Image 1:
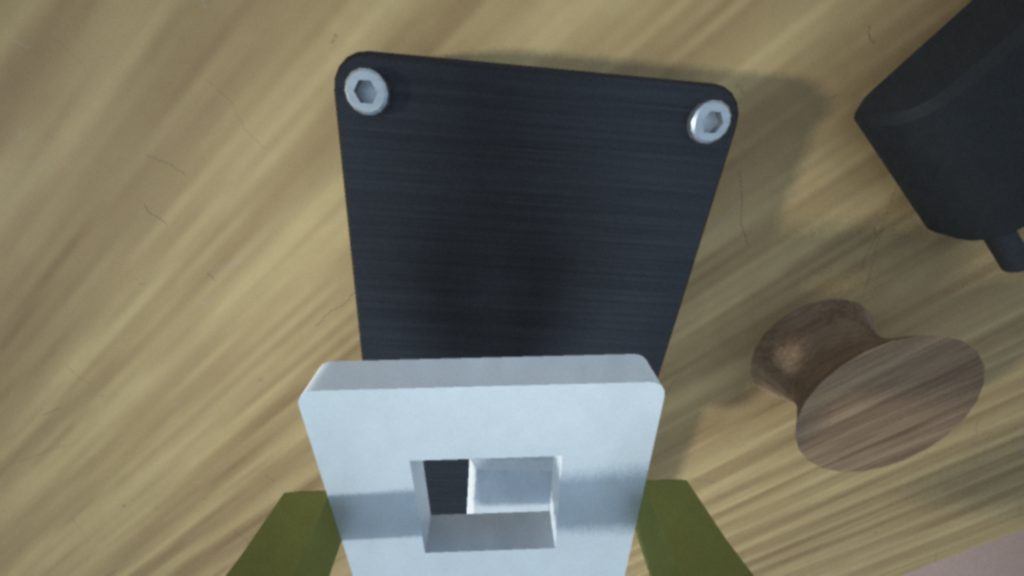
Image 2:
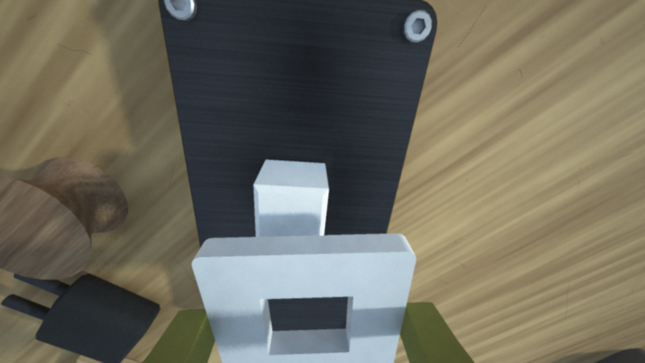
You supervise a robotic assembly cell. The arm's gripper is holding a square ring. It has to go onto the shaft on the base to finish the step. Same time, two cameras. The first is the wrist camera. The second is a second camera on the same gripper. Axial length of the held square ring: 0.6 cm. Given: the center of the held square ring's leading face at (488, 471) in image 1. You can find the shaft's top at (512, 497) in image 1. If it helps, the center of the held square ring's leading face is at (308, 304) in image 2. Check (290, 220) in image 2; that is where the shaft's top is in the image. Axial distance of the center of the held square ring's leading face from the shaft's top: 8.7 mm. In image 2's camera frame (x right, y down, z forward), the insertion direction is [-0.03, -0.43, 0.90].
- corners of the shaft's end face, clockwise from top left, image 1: (475, 469), (556, 471), (546, 523), (472, 521)
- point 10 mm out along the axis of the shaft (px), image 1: (515, 553)
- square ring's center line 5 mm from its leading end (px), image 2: (308, 325)
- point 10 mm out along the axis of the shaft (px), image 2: (286, 249)
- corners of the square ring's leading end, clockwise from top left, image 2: (202, 237), (406, 232), (384, 353), (235, 358)
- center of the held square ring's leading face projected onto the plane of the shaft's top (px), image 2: (308, 276)
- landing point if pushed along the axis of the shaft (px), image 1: (489, 426)
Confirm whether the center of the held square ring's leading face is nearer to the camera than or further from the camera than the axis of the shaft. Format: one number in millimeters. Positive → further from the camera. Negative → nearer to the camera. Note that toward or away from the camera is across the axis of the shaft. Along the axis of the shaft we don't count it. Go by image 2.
+17.6
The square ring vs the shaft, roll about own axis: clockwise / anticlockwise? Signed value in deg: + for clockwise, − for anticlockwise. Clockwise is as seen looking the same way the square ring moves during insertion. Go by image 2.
-5
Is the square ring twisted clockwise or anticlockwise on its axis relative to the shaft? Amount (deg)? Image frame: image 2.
5° anticlockwise
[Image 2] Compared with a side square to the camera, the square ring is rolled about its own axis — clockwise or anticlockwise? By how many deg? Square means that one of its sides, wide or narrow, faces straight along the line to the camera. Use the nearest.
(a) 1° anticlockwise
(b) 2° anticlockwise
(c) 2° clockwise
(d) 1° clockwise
b
